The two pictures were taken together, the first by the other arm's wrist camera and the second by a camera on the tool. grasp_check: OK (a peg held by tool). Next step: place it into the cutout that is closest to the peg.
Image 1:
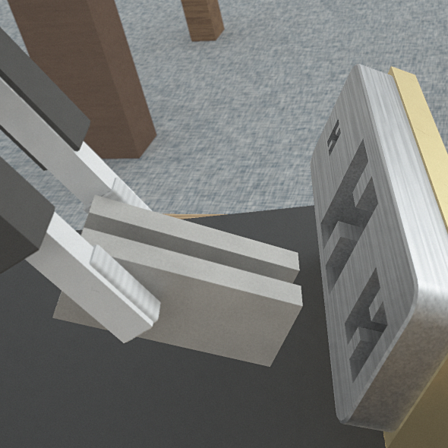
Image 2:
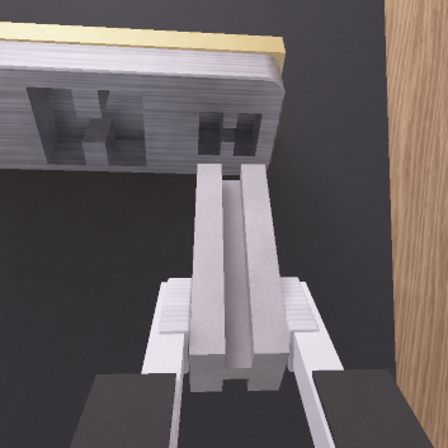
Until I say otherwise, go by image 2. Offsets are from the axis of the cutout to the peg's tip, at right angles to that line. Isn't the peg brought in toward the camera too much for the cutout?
No
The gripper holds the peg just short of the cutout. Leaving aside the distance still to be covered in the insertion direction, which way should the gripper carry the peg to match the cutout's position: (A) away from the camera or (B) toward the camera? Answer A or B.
B
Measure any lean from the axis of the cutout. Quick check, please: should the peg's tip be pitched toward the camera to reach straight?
Yes
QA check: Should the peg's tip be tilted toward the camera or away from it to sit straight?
The tip should be tilted 1.6° toward the camera.
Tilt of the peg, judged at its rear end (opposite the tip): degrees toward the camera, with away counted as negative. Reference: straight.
1.6°
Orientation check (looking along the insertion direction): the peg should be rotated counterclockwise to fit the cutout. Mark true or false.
False
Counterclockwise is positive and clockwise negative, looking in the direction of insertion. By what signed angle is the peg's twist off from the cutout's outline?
+1.9°
